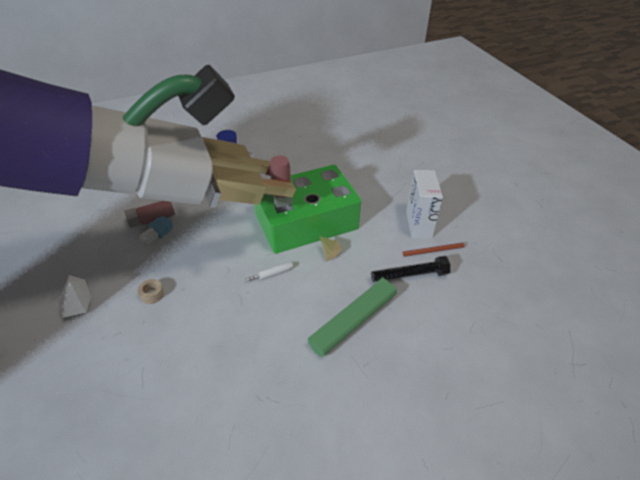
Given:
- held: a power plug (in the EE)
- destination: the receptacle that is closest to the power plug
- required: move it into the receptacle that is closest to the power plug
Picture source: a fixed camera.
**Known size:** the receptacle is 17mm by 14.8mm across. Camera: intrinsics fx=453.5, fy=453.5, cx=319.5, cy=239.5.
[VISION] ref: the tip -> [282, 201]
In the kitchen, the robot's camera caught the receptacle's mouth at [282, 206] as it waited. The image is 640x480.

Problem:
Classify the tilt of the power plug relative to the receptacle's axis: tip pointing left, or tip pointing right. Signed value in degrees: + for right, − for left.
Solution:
0
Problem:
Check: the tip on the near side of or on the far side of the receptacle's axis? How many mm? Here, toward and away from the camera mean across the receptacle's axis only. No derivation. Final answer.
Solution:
0 mm
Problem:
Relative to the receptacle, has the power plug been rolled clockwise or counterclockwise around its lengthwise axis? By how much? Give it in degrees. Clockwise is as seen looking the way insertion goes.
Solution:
0°
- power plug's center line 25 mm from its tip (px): [281, 182]
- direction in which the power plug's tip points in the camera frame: [0.00, 0.70, 0.72]
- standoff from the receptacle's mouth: 7 mm
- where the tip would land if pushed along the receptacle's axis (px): [282, 206]
